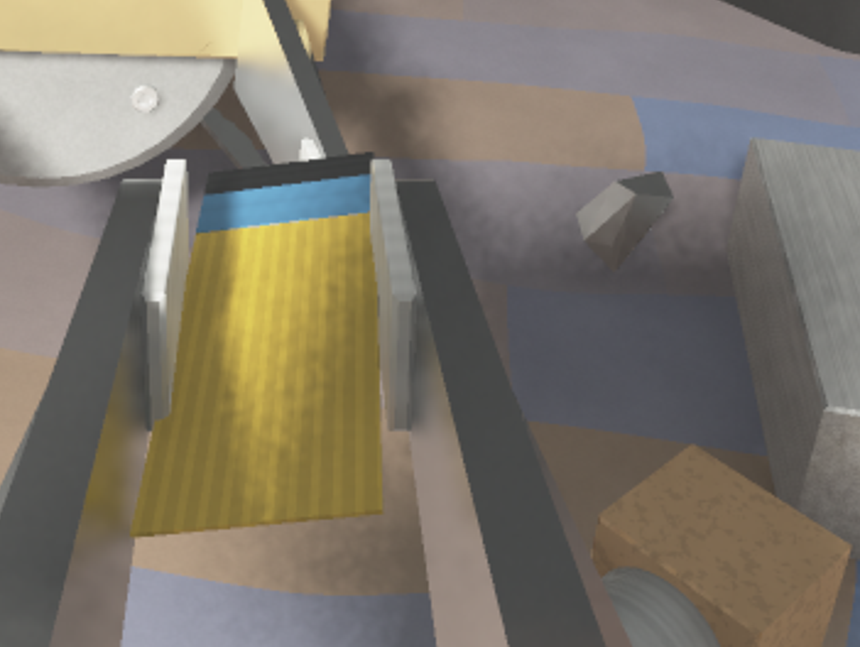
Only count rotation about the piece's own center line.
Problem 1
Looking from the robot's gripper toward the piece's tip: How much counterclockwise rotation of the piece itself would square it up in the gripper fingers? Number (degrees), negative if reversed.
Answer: -10
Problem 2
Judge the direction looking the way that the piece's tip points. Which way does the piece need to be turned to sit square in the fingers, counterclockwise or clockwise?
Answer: Clockwise
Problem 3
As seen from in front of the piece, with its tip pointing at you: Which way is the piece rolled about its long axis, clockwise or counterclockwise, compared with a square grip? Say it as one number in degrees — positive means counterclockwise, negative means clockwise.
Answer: -10
